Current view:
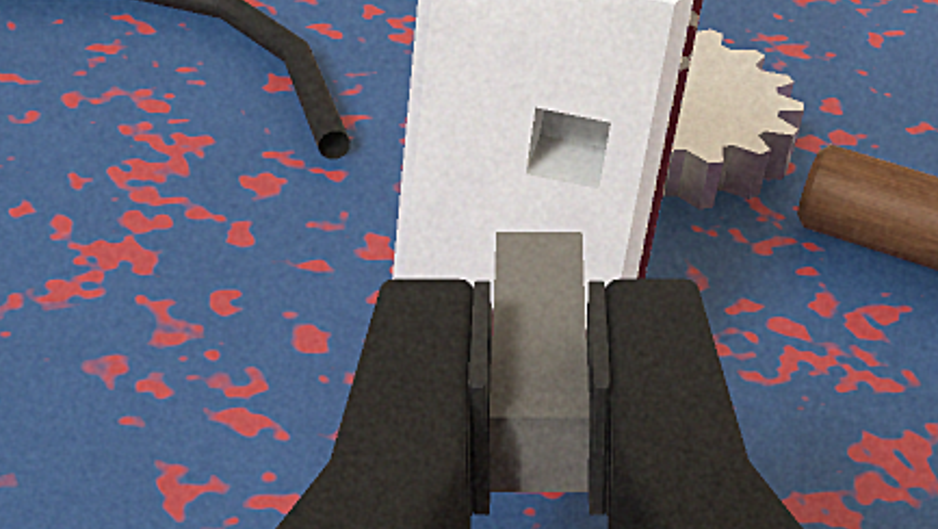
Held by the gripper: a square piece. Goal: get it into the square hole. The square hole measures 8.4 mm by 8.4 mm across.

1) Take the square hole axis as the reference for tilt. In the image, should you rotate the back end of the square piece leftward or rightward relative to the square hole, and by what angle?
Leftward, 10°
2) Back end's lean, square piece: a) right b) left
a
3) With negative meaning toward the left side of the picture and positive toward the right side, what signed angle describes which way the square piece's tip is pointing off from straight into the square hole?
-10°
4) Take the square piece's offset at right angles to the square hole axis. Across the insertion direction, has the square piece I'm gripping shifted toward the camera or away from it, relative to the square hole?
It has shifted toward the camera.
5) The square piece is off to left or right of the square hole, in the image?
Right
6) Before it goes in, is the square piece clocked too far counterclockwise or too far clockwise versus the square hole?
counterclockwise
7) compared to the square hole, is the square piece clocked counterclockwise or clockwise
counterclockwise
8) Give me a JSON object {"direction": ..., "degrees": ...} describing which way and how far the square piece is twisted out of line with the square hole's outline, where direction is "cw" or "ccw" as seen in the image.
{"direction": "ccw", "degrees": 8}
